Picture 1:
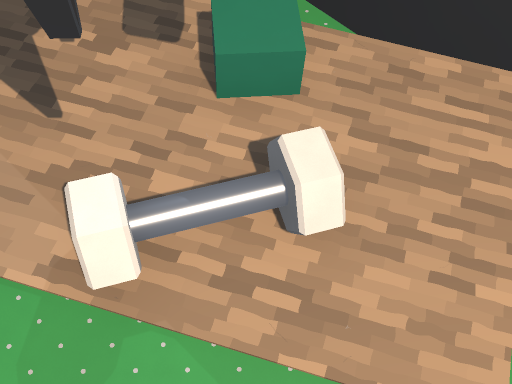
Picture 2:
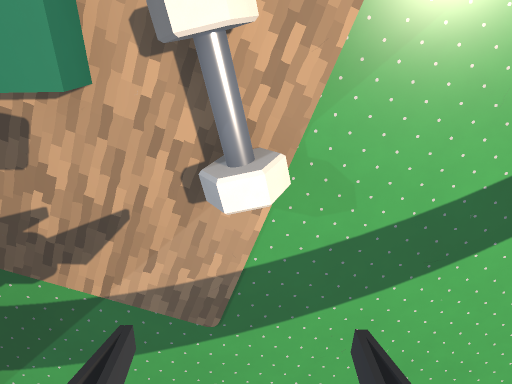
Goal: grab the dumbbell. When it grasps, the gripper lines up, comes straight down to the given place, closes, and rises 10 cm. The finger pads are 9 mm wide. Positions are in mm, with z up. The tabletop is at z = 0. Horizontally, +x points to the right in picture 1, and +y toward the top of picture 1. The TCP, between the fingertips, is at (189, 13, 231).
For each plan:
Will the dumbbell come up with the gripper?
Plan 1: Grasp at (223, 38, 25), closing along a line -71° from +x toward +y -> Yes
